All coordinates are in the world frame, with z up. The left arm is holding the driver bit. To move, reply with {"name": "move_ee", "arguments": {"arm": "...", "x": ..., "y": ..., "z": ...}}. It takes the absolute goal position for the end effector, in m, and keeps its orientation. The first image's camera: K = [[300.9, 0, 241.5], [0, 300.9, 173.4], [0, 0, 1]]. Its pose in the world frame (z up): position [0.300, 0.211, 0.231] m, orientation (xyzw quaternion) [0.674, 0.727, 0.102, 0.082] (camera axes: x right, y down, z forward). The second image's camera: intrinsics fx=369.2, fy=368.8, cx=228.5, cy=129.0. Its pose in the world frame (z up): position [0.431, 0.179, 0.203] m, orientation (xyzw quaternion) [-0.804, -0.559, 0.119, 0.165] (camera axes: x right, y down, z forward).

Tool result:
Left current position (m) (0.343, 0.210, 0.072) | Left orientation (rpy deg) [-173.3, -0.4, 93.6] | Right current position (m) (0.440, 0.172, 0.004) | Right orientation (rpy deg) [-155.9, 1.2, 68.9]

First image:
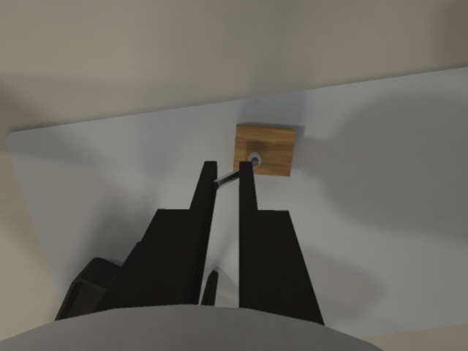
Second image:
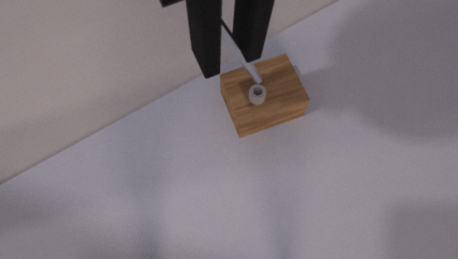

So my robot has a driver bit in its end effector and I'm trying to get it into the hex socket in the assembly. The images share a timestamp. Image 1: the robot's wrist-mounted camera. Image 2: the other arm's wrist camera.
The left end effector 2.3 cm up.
{"name": "move_ee", "arguments": {"arm": "left", "x": 0.343, "y": 0.210, "z": 0.095}}
